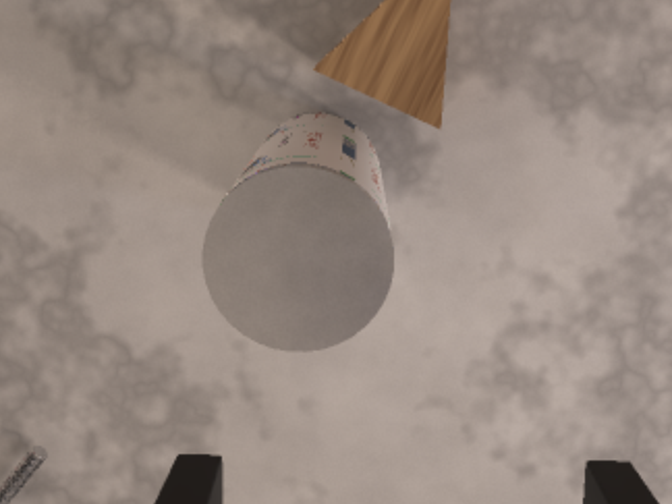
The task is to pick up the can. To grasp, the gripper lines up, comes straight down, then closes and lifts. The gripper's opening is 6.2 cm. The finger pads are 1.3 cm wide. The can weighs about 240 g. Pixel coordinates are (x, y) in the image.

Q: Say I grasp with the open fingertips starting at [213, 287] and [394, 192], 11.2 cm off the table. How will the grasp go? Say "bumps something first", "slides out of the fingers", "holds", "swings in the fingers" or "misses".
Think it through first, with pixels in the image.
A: Way in: clear.
The fingers overlap it by 2.2 cm from their tips.
Width at the pads: 5.2 cm
Once gripped, the pads press on it head-on.
Weight: about 240 g
Center of mass: [310, 207], 0.1 cm horizontally from the middle of where it's gripped
The pads can hold that.
Answer: holds
